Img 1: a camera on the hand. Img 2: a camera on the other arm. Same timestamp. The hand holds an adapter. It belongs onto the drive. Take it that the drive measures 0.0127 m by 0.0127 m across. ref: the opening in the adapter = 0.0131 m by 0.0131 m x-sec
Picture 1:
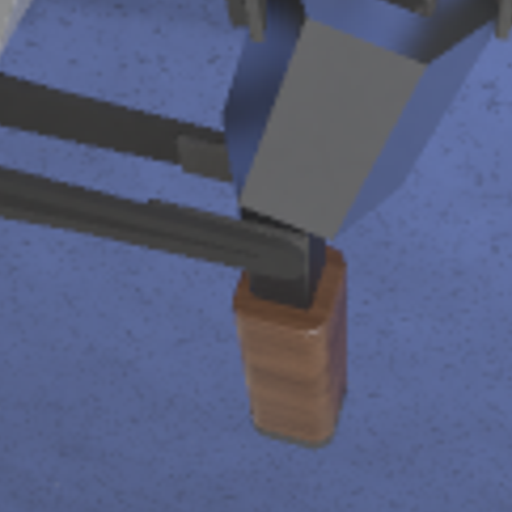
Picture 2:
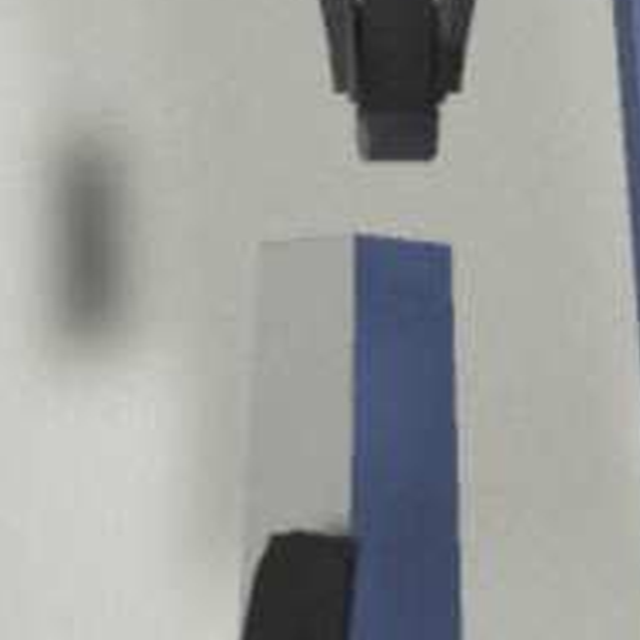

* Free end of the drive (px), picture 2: x=397, y=147
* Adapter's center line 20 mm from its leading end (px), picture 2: x=355, y=397
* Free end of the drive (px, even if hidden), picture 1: x=279, y=159
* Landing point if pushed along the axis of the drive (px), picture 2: x=359, y=174
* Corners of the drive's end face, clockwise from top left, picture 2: x=361, y=128, x=433, y=128, x=431, y=165, x=363, y=165
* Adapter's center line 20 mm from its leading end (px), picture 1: x=340, y=86
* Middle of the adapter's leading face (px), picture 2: x=357, y=253
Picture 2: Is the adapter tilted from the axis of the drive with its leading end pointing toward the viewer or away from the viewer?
Toward
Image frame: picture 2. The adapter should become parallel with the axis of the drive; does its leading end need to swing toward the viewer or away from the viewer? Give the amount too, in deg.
15° away
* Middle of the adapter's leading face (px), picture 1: x=311, y=152
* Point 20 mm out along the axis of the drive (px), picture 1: x=273, y=90
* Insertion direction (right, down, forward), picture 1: [-0.02, 0.67, 0.75]
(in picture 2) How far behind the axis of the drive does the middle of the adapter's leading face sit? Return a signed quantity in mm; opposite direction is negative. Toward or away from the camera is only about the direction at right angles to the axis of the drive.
8
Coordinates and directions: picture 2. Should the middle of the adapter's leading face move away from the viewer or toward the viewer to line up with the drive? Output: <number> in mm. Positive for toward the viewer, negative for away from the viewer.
8
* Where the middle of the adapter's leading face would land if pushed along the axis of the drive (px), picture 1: x=313, y=197
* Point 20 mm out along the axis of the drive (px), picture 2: x=397, y=271
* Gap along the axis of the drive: 14 mm
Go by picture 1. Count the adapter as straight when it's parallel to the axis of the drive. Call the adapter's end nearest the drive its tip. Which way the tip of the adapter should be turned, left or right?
It should be turned to the right.
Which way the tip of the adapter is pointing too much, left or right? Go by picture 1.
It points too much to the left.
